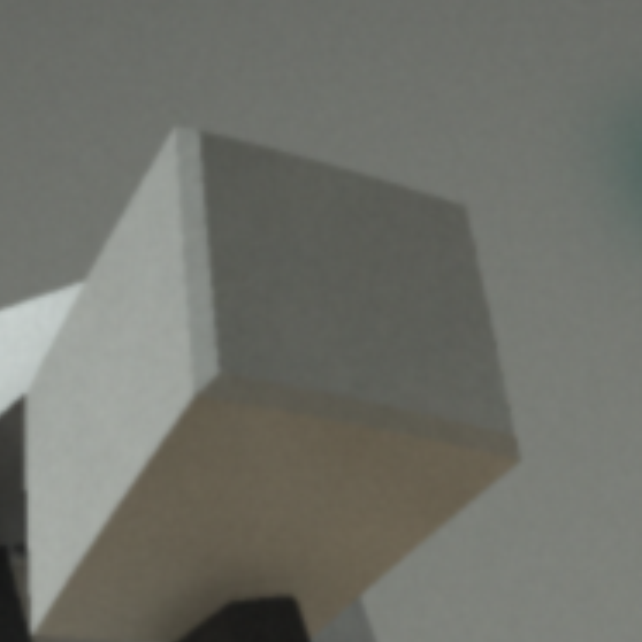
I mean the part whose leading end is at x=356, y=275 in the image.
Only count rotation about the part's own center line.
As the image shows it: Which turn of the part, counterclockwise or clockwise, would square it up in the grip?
Counterclockwise
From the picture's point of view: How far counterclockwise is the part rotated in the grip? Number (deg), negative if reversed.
-14.4
